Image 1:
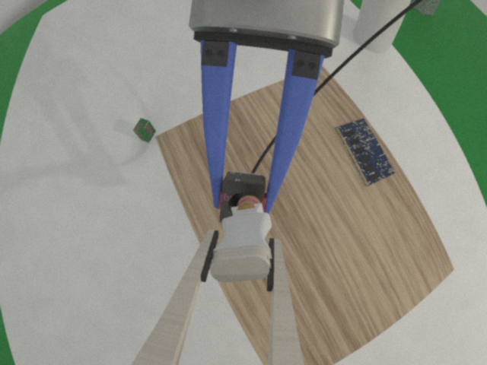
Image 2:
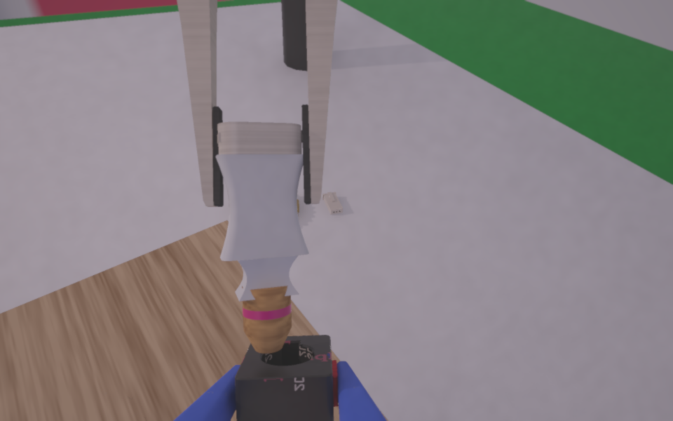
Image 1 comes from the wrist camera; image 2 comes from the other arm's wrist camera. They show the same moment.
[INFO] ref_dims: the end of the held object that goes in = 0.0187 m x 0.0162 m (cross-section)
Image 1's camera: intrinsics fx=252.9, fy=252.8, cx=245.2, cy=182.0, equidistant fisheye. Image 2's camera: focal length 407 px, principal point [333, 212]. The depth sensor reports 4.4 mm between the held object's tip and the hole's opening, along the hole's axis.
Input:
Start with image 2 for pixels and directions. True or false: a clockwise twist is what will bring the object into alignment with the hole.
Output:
True
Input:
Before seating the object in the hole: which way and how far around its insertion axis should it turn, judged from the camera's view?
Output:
clockwise 18°
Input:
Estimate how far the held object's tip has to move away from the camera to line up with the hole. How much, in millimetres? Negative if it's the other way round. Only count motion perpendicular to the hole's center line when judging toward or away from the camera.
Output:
4.5
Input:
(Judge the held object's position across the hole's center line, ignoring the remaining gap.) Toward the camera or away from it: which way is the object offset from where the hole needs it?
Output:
Toward
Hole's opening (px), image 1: [241, 205]
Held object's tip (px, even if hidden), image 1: [250, 202]
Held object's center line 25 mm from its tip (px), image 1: [247, 218]
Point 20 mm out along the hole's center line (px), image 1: [238, 217]
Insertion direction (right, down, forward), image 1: [0.08, -0.34, 0.94]
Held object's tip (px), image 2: [268, 348]
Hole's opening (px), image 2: [287, 353]
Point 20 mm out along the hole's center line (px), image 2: [286, 297]
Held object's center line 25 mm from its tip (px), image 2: [265, 275]
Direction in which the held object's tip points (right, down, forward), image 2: [0.03, 1.00, 0.06]
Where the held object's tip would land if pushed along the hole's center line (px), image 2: [269, 360]
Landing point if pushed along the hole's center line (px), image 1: [250, 199]
